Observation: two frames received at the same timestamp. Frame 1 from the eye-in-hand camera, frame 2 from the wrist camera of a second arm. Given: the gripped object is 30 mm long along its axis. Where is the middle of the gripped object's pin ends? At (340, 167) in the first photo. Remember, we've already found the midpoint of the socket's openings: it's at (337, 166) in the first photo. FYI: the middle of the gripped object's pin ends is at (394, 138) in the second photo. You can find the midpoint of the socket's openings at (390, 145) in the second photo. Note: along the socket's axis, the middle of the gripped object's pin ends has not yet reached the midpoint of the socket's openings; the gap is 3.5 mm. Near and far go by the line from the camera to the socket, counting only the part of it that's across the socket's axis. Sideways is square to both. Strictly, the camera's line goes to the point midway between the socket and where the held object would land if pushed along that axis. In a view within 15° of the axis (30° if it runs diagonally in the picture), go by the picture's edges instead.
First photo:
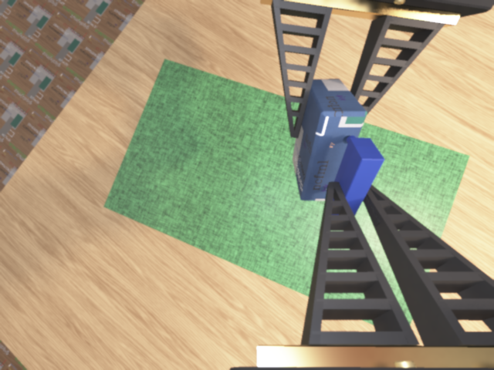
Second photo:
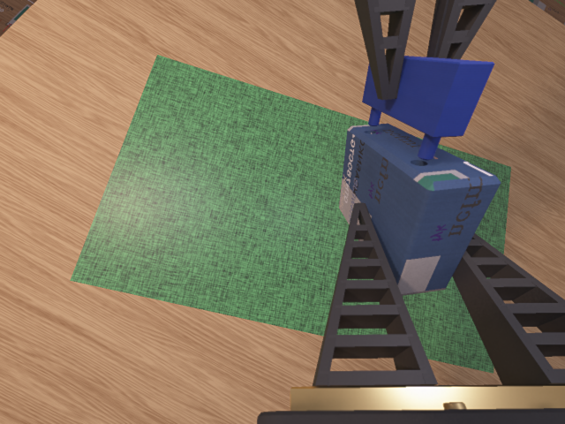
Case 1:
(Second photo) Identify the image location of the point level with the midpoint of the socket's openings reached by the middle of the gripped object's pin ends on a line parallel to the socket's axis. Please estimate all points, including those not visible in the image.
(392, 146)
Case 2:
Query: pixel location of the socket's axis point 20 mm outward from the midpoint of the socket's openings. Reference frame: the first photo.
(346, 187)
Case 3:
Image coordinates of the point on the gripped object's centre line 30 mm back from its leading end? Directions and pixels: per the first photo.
(353, 199)
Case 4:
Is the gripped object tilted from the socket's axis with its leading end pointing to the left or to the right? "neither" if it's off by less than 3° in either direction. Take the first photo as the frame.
neither
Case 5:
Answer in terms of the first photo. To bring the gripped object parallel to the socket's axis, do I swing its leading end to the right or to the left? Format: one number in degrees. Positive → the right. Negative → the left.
-1
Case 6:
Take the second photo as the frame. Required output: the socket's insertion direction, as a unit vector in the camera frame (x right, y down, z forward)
[0.04, 0.83, 0.56]
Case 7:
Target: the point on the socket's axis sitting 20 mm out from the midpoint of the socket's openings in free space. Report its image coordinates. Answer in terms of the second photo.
(400, 97)
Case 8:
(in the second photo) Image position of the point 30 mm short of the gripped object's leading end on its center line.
(416, 58)
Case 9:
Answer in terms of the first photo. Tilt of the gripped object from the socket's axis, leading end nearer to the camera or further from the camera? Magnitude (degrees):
further, 3°
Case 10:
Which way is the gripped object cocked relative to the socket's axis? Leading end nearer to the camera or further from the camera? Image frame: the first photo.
further
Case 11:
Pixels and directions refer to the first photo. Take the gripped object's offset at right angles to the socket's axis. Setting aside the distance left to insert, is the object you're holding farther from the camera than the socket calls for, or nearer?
Nearer
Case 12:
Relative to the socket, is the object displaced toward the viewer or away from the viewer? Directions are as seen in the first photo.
Toward the viewer
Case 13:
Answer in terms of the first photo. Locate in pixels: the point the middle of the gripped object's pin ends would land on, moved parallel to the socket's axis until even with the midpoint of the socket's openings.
(338, 164)
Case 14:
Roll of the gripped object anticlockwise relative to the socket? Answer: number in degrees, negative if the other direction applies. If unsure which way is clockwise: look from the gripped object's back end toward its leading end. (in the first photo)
0
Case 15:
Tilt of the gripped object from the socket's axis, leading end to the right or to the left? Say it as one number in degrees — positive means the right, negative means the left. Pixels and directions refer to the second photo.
-3
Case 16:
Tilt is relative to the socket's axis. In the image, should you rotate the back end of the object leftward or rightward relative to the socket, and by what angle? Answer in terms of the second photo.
Leftward, 3°
